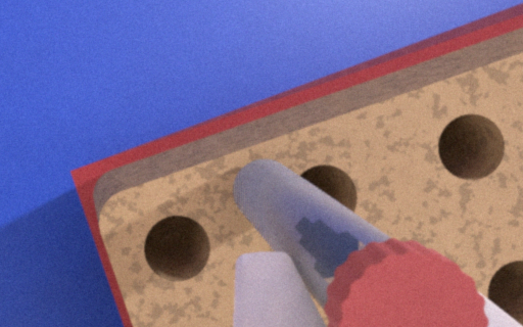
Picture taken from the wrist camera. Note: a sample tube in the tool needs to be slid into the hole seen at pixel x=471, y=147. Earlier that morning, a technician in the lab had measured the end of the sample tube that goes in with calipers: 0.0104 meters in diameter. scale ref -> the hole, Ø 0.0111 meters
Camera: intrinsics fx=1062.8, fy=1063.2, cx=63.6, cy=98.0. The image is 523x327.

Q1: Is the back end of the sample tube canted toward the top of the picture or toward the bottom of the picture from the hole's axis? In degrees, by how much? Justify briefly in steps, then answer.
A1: Tip at [263, 189]
50 mm back along its center line: [329, 249]
If it were straight, that would be at [340, 235]
The difference has a component of 16.6 px toward the bottom of the picture
At about 8.37 px/mm, that's 16.6 / 8.37 = 2.0 mm
Its back end leans asin(2.0 / 50) = 2° that way, so its tip points toward the top of the picture
So: down, 2°
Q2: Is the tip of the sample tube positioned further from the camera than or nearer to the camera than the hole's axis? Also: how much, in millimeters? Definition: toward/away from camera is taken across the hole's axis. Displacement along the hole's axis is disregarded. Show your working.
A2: Tip at [263, 189], hole at [471, 147]
Gap along the axis ≈ 1.3 mm
Pushed straight in, it lands at [261, 188]
Its miss has a component of 186.5 px nearer to the camera
Scale that way ≈ 5.97 px/mm
Offset = 186.5 / 5.97 = 31.2 mm
So: nearer, 31.2 mm
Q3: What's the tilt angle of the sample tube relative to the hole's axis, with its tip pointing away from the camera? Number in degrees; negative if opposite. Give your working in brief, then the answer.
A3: Tip at [263, 189]
50 mm back along its center line: [329, 249]
If it were straight, that would be at [340, 235]
The difference has a component of 6.0 px nearer to the camera
At about 8.37 px/mm, that's 6.0 / 8.37 = 0.7 mm
Its back end leans asin(0.7 / 50) = 1° that way, so its tip points further from the camera
So: 1
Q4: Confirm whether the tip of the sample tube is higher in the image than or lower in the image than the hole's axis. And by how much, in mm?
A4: lower, 17.2 mm
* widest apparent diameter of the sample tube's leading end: 57 px
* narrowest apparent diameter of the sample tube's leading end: 56 px
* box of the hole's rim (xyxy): [438, 114, 504, 180]
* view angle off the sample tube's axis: 12°
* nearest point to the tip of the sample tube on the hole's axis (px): [474, 147]
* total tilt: 2°
